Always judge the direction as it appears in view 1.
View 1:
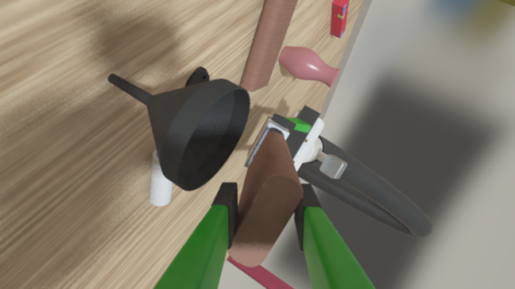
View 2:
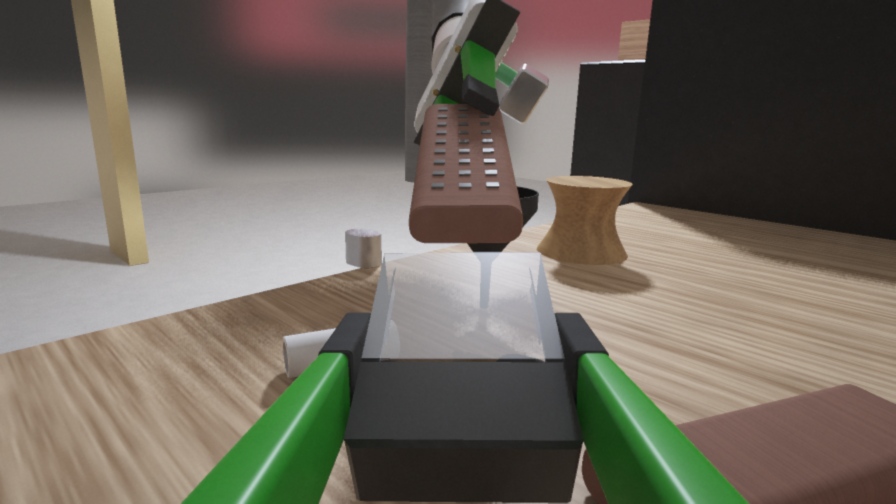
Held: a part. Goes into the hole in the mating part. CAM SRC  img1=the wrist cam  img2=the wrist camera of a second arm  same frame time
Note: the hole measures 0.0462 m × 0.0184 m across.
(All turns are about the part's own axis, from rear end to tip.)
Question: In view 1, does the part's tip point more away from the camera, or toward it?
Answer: Away

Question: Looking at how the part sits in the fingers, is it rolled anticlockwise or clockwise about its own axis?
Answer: Clockwise

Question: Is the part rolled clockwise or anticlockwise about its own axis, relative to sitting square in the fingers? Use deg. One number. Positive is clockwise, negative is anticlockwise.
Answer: +29
